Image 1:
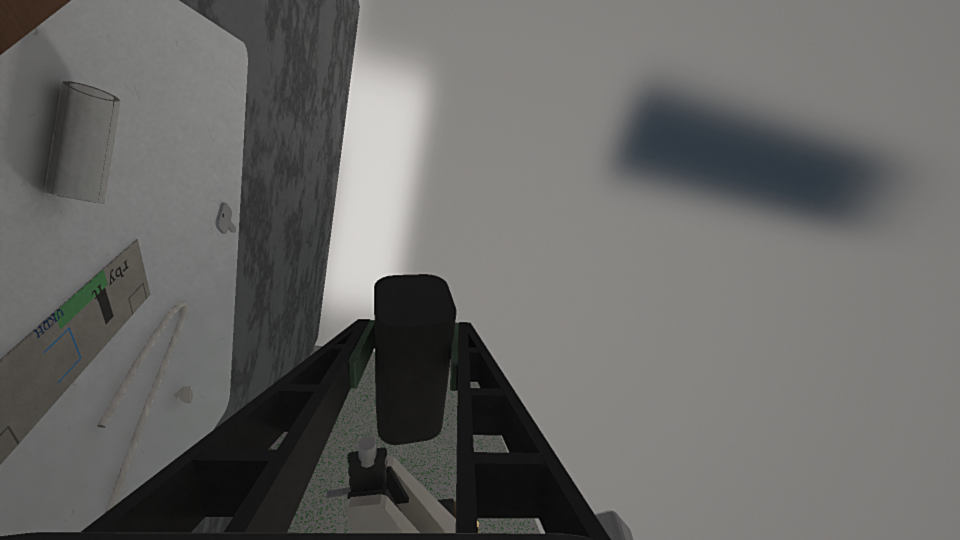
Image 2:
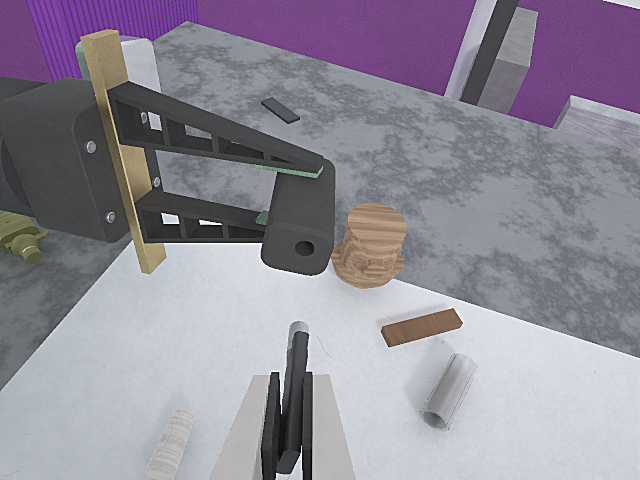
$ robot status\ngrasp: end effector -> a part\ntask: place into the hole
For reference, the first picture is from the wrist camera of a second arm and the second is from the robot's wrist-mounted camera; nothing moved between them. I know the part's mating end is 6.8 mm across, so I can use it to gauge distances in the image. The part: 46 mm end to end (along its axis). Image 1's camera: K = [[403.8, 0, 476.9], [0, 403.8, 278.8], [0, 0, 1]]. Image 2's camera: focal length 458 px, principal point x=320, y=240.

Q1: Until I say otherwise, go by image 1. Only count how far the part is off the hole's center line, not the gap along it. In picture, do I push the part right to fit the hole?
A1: Yes
